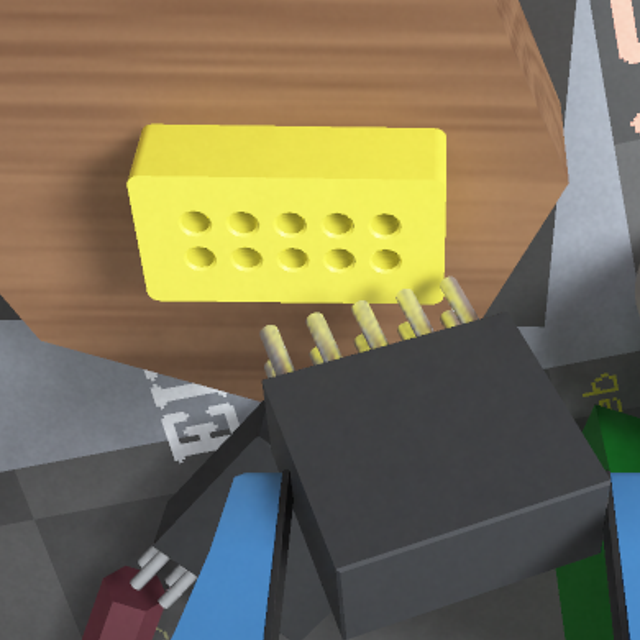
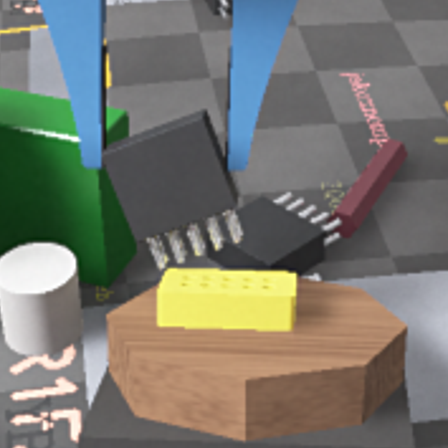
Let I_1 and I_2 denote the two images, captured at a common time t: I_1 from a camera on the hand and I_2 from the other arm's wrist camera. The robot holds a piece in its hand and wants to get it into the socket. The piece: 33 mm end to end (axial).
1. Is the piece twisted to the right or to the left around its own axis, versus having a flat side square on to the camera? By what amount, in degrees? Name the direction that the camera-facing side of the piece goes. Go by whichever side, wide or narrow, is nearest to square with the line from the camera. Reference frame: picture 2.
Left, 11 degrees
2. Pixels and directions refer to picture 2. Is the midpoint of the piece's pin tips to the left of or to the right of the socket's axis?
Left
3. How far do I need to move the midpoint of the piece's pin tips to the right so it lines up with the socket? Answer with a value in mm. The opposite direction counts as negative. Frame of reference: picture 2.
7.0
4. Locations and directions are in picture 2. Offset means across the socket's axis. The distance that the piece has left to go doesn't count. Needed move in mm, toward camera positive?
7.3 mm
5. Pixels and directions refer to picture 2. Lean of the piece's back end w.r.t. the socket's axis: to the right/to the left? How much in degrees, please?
Left, 21 degrees
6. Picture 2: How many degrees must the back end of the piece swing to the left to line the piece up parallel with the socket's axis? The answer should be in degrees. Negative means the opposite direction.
-21
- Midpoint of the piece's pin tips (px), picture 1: (361, 324)
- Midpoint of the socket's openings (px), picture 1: (291, 242)
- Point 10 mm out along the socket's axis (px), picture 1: (283, 307)
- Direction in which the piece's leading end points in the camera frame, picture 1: [-0.37, -0.63, 0.69]
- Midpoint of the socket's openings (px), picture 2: (228, 282)
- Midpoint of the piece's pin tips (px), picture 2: (201, 251)
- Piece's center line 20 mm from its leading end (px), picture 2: (172, 179)
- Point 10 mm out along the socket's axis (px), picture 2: (229, 243)
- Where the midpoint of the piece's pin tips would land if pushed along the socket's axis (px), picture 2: (200, 272)
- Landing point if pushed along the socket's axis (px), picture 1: (363, 288)
